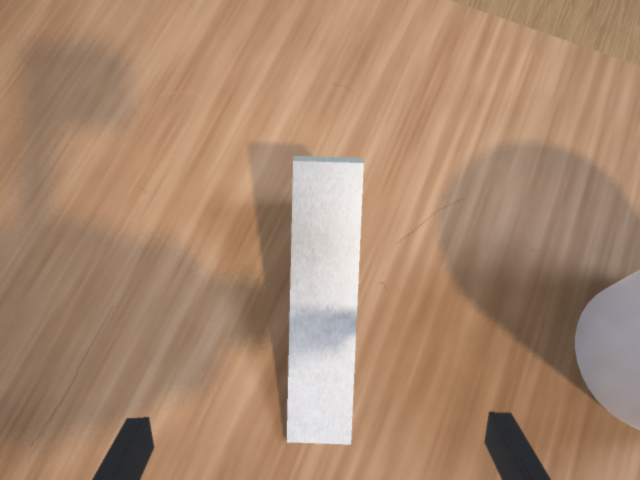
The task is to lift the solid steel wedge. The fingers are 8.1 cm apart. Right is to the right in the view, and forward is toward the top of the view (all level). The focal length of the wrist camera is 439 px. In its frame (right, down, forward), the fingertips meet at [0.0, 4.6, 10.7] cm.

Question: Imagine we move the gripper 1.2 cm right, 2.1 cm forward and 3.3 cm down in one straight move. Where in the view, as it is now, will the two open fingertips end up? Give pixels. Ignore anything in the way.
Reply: [233, 347] and [479, 344]

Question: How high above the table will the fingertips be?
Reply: 3.8 cm

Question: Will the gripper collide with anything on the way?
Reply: No.

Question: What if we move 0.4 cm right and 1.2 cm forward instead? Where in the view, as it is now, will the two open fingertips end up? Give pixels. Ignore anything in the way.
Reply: [173, 378] and [497, 374]

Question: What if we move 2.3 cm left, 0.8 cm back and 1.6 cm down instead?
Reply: [87, 454] and [385, 449]
